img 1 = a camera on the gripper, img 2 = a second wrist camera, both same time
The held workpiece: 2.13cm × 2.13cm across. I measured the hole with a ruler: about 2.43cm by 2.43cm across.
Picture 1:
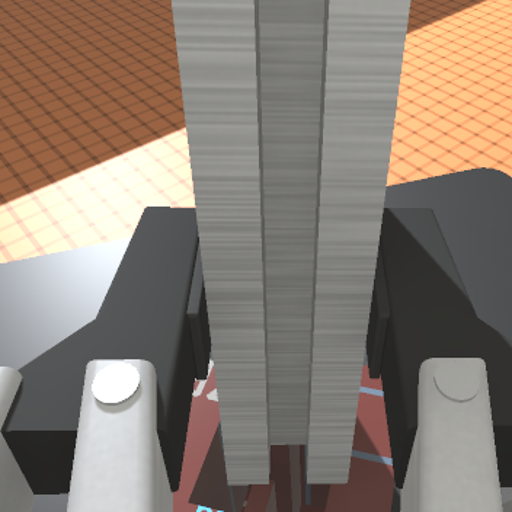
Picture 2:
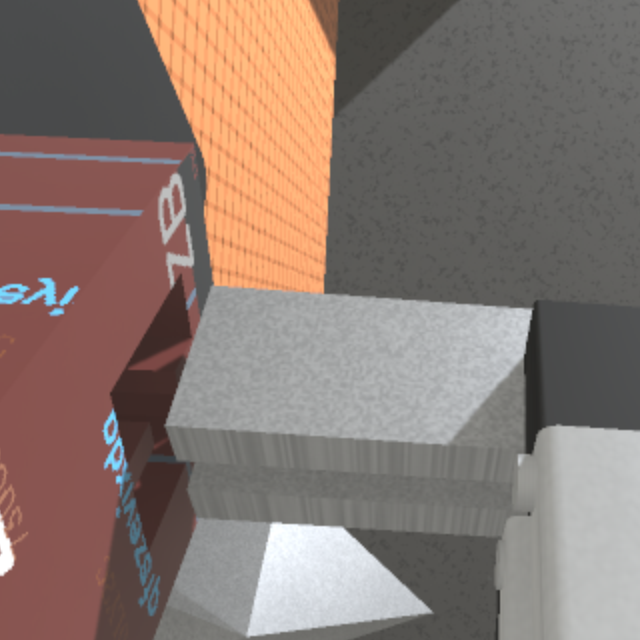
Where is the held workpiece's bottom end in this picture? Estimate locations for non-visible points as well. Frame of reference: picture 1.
(288, 427)

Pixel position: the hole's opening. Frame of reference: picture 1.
(272, 453)

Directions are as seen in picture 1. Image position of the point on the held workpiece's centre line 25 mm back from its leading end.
(289, 347)

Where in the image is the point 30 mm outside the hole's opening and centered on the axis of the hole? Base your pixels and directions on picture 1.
(263, 357)

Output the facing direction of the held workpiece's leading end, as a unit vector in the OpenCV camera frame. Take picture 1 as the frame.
[-0.03, 0.79, 0.61]

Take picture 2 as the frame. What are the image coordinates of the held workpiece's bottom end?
(204, 402)

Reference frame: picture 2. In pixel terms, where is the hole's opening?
(165, 407)

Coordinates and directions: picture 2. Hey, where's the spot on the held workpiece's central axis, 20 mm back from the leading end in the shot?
(360, 413)

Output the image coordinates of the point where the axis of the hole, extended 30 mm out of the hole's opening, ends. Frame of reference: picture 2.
(409, 417)

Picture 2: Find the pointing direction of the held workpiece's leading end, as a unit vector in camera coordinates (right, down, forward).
[-1.00, -0.07, -0.04]

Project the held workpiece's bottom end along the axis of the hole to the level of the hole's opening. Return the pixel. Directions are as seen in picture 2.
(177, 401)

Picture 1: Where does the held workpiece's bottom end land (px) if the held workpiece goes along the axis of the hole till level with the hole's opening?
(288, 437)

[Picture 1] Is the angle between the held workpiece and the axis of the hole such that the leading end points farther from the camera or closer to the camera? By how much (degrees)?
1 degree farther

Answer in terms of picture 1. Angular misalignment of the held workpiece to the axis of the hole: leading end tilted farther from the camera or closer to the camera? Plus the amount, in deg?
1 degree farther

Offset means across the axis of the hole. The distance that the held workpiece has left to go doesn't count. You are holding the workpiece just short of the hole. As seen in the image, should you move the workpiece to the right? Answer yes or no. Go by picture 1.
No

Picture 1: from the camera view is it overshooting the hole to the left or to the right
to the right

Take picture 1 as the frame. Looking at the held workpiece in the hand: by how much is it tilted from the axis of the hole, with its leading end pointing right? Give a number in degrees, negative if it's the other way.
-2

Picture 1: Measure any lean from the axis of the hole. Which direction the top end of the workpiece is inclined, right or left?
It is inclined to the right.

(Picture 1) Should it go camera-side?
Yes.

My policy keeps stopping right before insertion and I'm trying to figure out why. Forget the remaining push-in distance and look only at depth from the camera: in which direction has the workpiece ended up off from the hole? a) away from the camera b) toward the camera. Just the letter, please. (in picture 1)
a

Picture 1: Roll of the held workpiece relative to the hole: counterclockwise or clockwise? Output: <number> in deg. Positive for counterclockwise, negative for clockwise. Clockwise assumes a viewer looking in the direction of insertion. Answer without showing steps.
+15

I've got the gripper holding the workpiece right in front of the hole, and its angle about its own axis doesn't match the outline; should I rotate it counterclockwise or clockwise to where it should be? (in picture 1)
Rotate it 15° clockwise.

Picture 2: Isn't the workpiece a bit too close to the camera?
No
